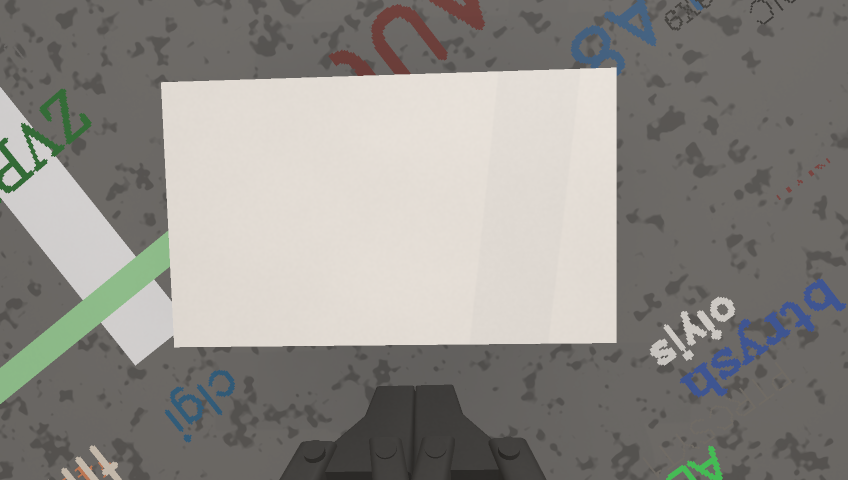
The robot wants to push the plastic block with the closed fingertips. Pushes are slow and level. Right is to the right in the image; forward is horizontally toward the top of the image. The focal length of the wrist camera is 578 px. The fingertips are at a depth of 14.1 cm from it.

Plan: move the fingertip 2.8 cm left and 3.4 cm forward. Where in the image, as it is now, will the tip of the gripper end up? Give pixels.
[301, 271]

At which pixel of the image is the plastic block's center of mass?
[398, 210]

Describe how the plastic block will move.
It slides, and turns clockwise by about 20° (seen from above).
